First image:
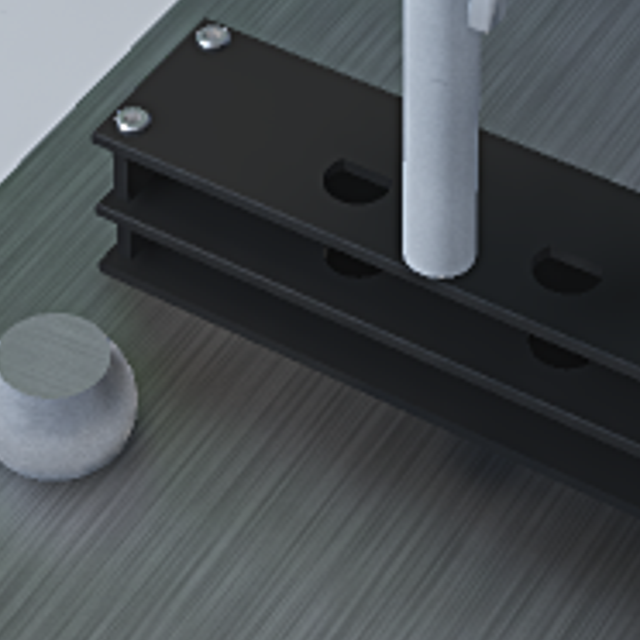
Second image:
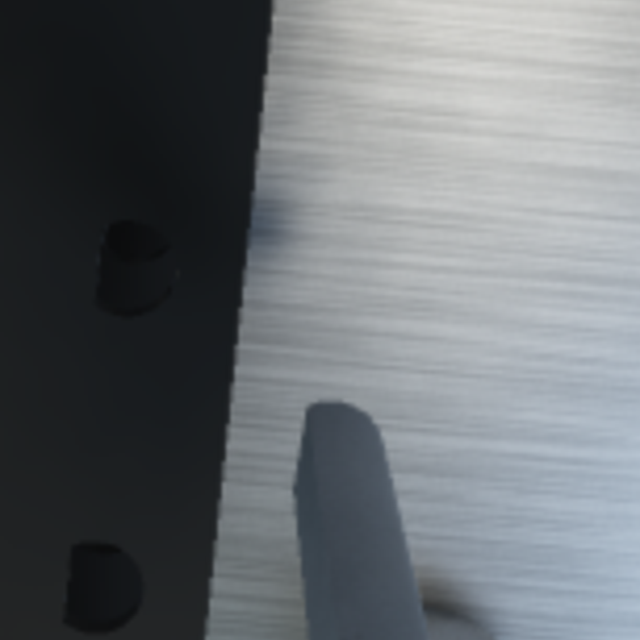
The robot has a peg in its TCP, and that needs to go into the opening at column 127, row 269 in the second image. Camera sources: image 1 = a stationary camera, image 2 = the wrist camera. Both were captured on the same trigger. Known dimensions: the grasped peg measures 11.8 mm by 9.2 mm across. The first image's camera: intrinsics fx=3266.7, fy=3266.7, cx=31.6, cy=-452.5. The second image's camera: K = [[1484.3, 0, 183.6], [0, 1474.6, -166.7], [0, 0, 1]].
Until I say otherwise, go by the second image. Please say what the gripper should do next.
Roll the peg 3 deg counterclockwise, as seen from its rear end. Shift the peg 22.9 mm left and 13.9 mm towards the camera. Then push it straight in.

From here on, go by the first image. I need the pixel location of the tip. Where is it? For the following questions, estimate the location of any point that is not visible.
[439, 254]

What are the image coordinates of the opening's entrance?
[567, 268]

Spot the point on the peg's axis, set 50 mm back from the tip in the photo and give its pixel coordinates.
[442, 15]

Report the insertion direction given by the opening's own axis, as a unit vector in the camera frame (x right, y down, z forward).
[0.05, 0.85, 0.52]

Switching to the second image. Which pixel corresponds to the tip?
[330, 449]

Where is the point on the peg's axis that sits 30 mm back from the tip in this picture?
[356, 617]

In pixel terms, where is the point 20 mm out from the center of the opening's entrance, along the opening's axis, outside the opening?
[116, 339]

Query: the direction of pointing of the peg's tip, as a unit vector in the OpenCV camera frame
[0.02, -0.08, 1.00]

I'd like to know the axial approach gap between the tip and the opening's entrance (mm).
17.4 mm

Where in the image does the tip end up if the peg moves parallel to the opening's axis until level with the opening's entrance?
[318, 377]

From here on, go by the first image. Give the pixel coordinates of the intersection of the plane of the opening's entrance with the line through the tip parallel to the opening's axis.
[438, 332]
